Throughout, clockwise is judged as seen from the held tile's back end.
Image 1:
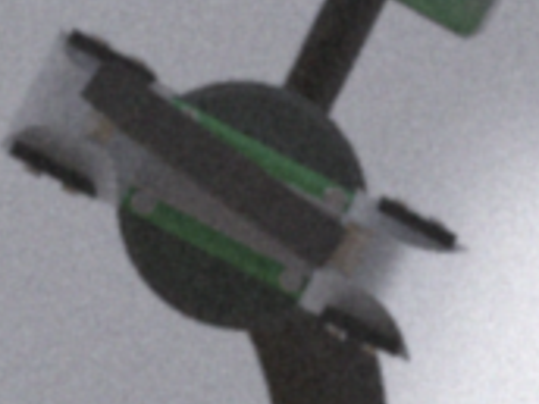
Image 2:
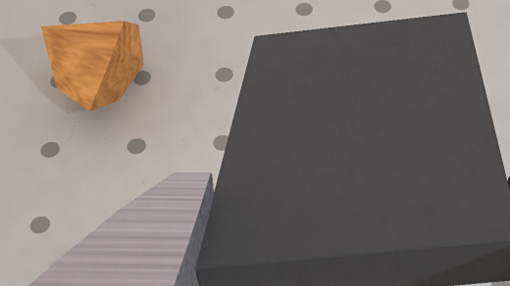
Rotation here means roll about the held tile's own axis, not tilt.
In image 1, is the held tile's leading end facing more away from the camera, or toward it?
Toward

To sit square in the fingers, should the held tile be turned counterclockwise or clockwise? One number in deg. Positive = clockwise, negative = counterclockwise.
7.4
